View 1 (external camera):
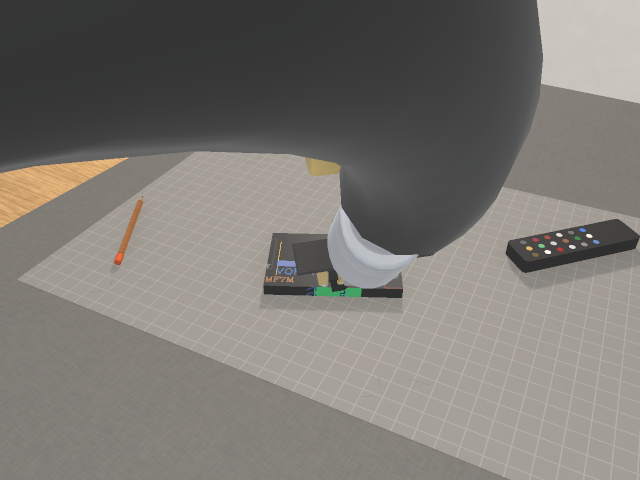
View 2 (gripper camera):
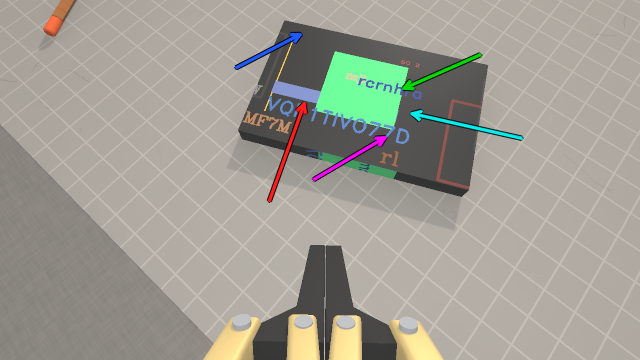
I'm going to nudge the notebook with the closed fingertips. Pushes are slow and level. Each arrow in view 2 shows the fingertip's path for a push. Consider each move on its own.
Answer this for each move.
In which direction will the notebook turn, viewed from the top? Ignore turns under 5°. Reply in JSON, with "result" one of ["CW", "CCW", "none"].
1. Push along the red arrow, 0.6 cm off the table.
{"result": "CW"}
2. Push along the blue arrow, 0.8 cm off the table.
{"result": "CW"}
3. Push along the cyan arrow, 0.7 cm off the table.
{"result": "none"}
